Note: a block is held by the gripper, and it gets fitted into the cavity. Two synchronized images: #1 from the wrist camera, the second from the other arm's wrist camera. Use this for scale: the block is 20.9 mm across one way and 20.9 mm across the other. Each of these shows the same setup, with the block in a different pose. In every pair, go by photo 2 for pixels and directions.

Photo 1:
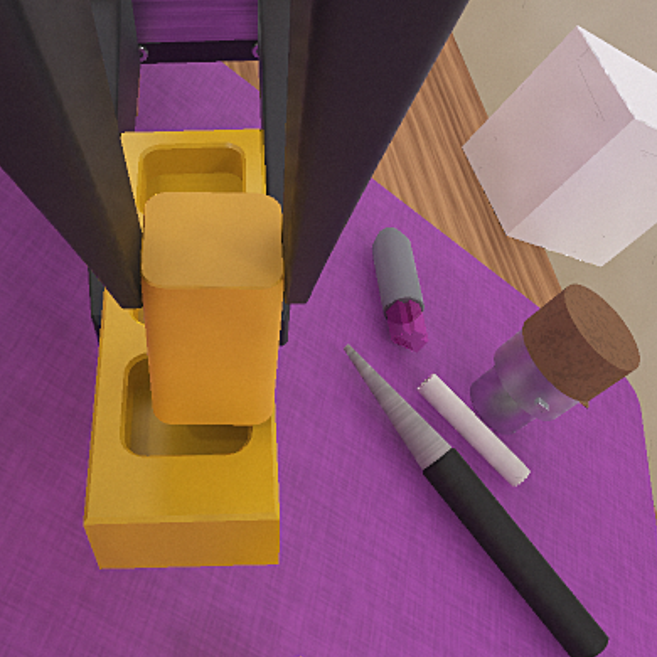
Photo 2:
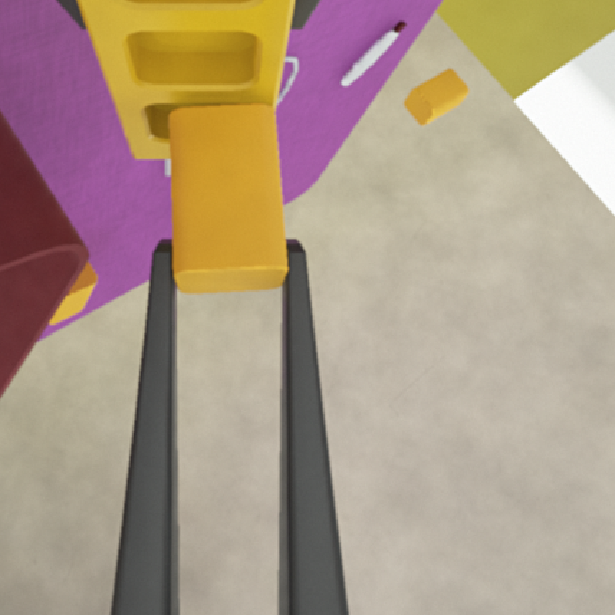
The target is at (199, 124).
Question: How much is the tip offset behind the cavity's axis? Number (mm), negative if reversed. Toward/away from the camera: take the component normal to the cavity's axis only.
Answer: -3.7
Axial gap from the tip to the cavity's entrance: 1.7 mm

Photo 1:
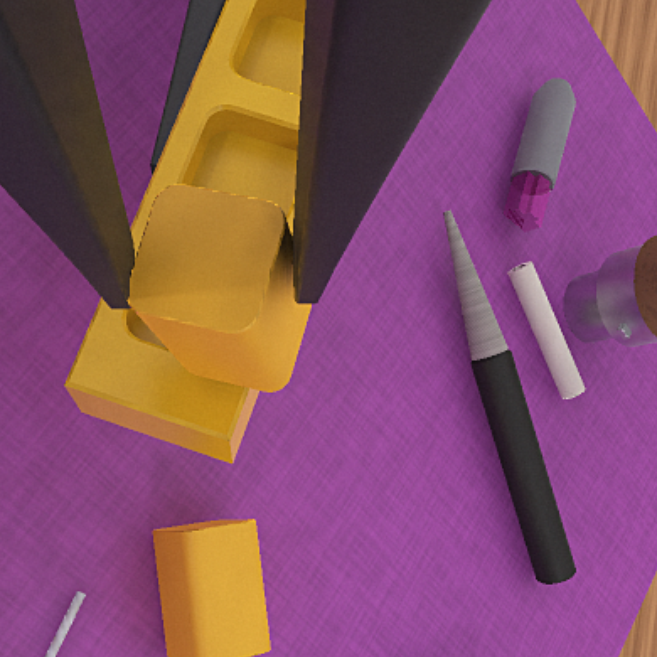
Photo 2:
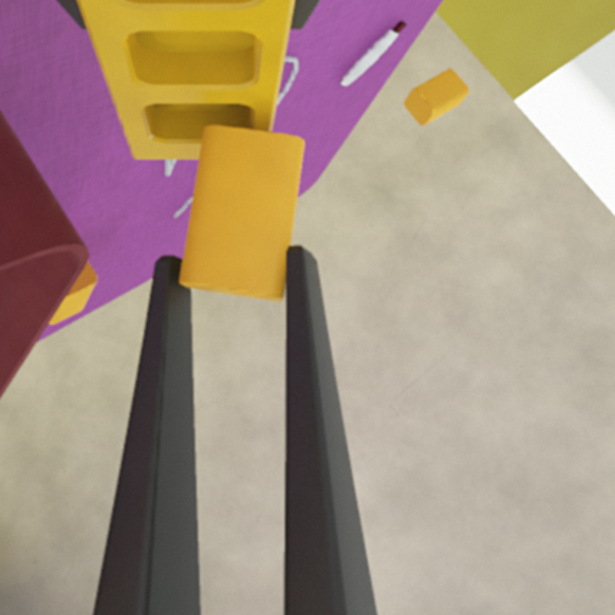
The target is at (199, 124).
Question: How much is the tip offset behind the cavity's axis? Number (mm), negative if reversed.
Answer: +3.9
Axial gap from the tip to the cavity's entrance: 2.5 mm

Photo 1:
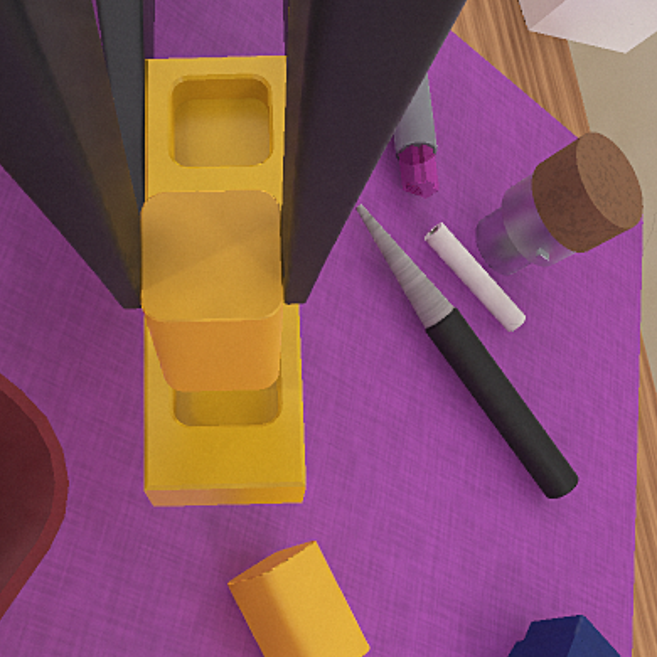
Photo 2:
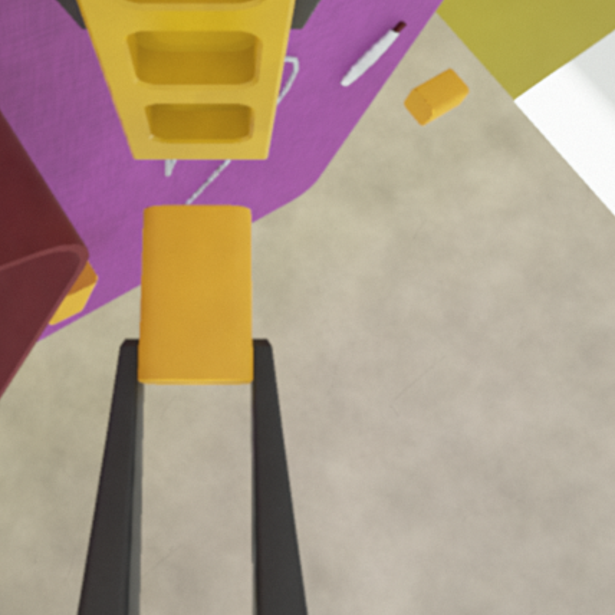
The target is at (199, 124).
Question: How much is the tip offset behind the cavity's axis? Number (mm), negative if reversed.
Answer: 0.0
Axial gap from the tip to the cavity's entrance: 20.3 mm

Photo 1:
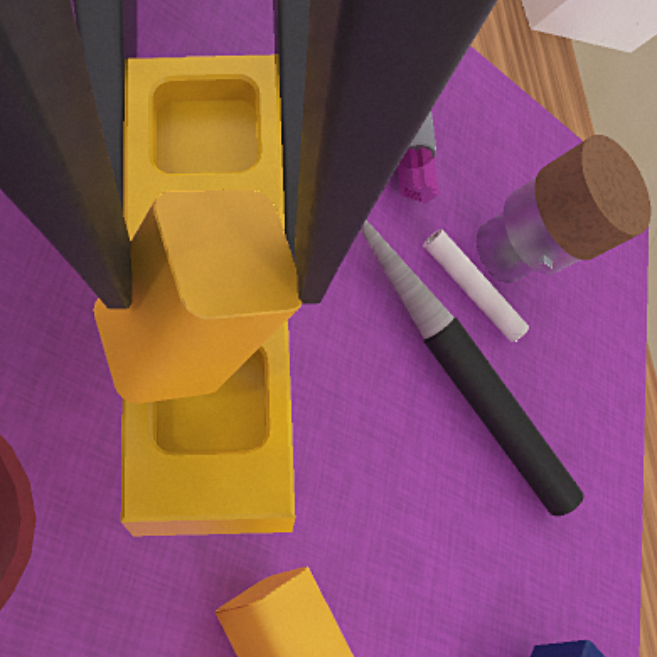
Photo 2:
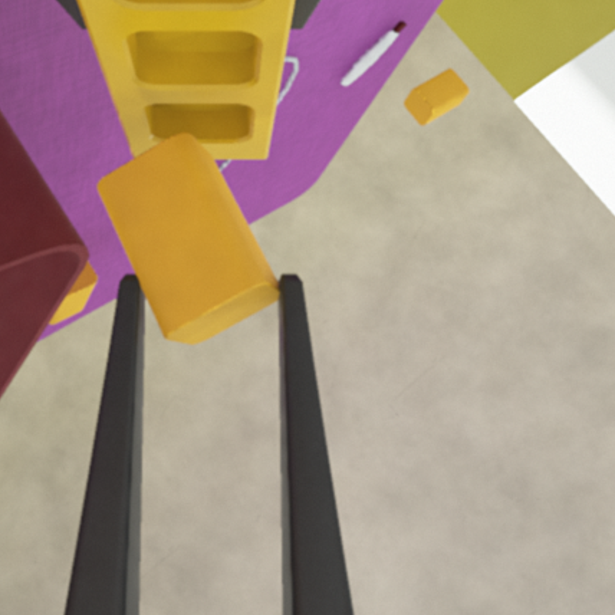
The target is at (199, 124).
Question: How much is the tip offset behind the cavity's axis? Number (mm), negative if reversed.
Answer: -5.3
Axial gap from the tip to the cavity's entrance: 12.1 mm

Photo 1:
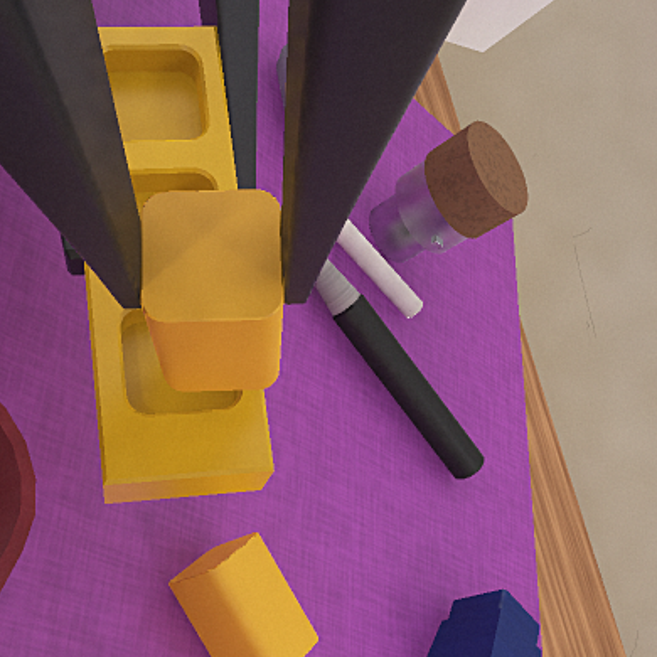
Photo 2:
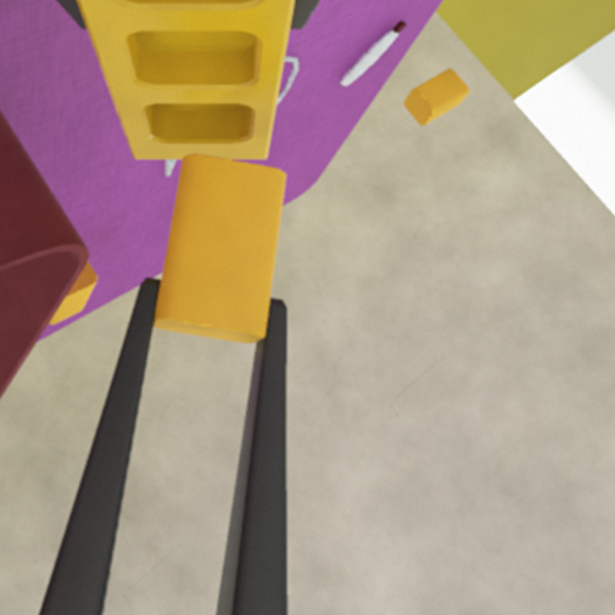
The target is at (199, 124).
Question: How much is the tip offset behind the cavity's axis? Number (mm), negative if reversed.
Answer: +0.6
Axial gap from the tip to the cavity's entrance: 11.0 mm
